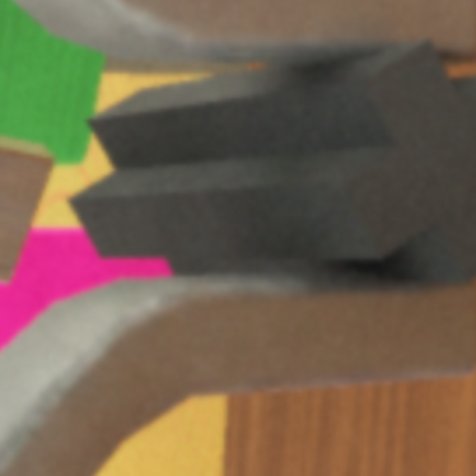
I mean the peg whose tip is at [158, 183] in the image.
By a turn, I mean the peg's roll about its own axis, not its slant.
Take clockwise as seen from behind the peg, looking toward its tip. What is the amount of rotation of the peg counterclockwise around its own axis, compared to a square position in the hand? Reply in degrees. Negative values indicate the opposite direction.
29
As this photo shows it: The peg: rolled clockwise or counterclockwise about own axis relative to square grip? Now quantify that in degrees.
counterclockwise, 29°
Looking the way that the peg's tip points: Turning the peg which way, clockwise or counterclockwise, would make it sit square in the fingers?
clockwise
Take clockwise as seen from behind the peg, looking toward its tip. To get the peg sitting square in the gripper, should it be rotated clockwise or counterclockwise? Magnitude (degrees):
clockwise, 29°
